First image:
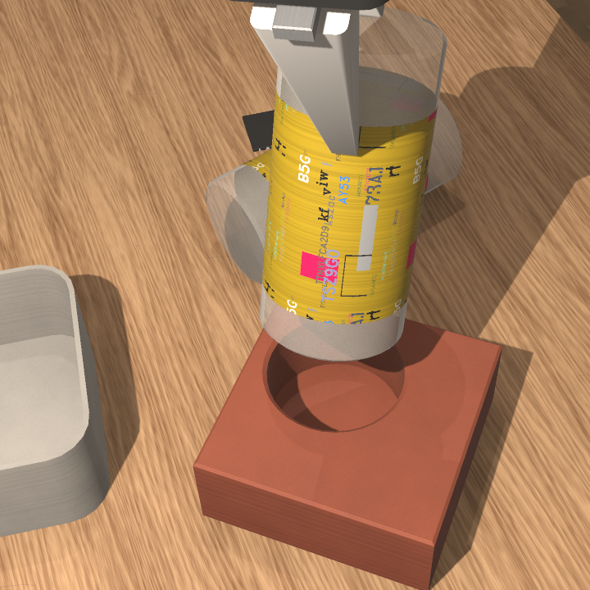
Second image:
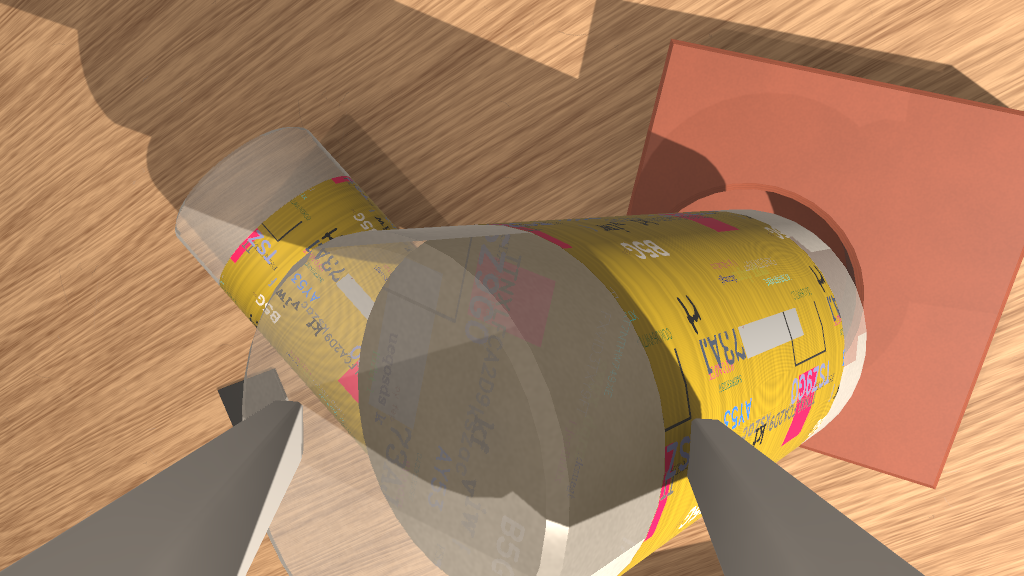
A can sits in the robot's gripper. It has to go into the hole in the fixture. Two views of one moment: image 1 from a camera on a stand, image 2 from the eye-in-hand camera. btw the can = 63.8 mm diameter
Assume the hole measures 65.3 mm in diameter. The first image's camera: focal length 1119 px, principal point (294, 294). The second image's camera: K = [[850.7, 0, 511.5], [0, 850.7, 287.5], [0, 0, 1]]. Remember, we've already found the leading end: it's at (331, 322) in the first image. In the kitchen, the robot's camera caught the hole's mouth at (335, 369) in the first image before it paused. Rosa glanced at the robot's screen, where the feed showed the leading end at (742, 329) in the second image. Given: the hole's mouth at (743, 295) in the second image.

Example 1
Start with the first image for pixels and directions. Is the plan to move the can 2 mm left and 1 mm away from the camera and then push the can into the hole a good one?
Not yet. That move goes the wrong way. Swing the can's rear end 6.1 degrees left and 19.3 degrees towards the camera, pivoting on its leading end. Move the can 2 mm right and 1 mm away from the camera. Then guide it straight in.
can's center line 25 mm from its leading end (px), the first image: (336, 274)
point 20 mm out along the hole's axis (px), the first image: (335, 344)
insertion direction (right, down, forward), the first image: [0.03, 0.63, 0.78]
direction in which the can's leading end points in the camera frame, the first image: [-0.08, 0.85, 0.53]
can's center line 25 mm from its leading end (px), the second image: (702, 343)
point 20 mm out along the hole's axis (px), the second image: (740, 309)
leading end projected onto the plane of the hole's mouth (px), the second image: (748, 300)
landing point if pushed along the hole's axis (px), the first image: (332, 372)
